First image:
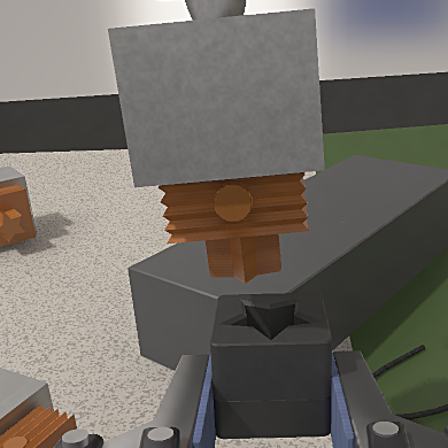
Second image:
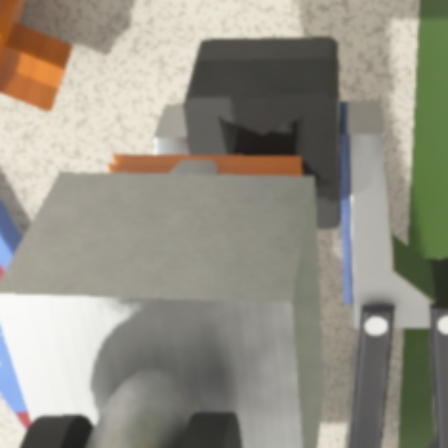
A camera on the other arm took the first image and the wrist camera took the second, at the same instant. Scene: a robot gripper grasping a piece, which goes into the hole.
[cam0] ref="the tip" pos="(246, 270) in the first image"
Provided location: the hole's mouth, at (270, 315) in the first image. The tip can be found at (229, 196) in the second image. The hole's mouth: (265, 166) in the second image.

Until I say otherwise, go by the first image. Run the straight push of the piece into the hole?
No. Swing the piece's rear end 4° right, pivoting on its tip. Move the piece 5 mm right and 1 mm to the near side. Then guide it straight in.
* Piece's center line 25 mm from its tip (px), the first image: (234, 162)
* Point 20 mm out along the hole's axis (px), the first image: (268, 233)
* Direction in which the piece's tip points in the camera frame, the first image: [0.09, 0.93, 0.35]
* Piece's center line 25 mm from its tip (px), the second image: (203, 285)
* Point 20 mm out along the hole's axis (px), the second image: (257, 229)
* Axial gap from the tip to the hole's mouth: 11 mm
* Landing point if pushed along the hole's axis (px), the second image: (235, 163)
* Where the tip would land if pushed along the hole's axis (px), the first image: (248, 315)
